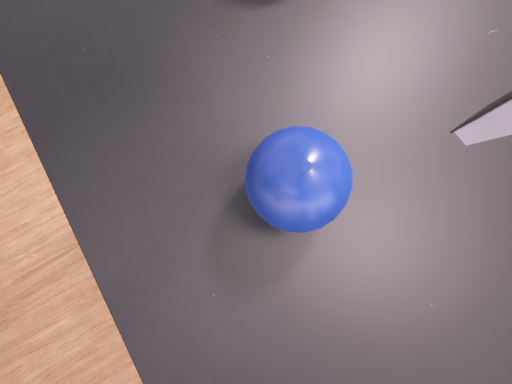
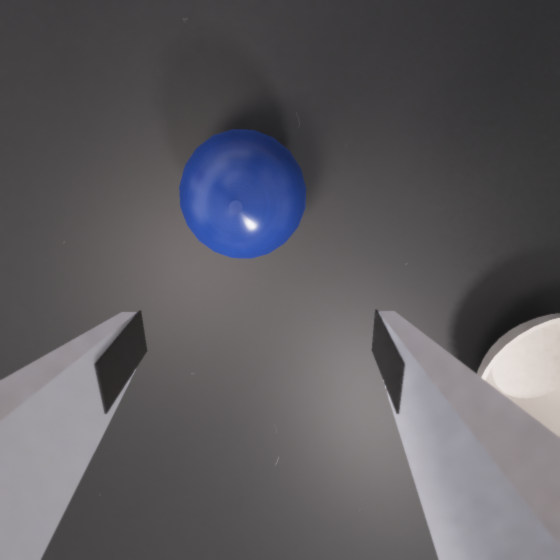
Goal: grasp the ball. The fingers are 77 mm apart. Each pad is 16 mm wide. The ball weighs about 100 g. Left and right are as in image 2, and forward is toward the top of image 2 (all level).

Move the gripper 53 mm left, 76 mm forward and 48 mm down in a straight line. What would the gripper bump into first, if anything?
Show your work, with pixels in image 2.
Path of the gripper's tip: (258, 330) to (126, 95)
Height above the table: 135 mm to 87 mm
Nothing is in the way.
Answer: Nothing
